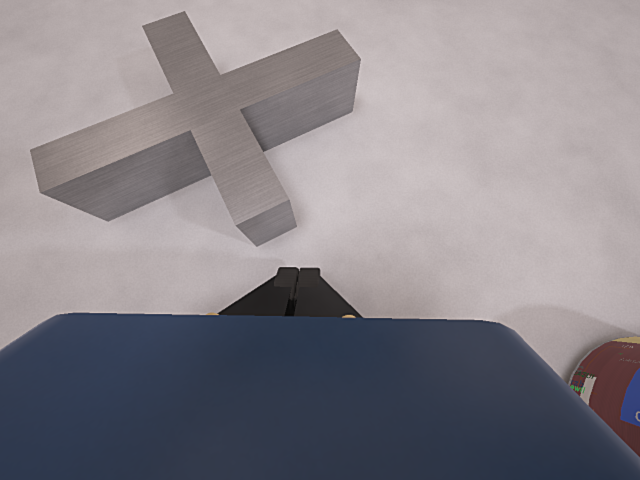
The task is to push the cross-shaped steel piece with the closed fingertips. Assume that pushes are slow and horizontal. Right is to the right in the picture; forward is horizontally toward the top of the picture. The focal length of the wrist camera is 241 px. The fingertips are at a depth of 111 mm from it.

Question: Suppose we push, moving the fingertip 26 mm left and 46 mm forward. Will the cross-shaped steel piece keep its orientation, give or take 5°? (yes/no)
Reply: yes

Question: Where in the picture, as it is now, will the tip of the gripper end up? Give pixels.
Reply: [251, 190]

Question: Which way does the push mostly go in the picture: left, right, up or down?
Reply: up
